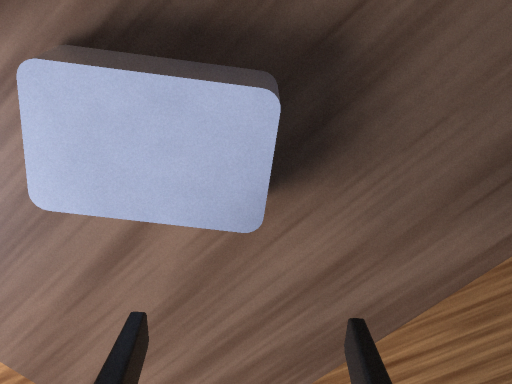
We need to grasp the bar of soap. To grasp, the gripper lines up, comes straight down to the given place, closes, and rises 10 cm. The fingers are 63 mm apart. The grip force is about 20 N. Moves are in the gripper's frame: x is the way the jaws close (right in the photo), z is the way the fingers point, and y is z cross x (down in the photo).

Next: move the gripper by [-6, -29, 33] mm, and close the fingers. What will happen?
A finger hits the bar of soap on the way in.

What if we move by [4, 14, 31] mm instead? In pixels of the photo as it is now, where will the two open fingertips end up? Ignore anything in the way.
[176, 298] and [338, 302]
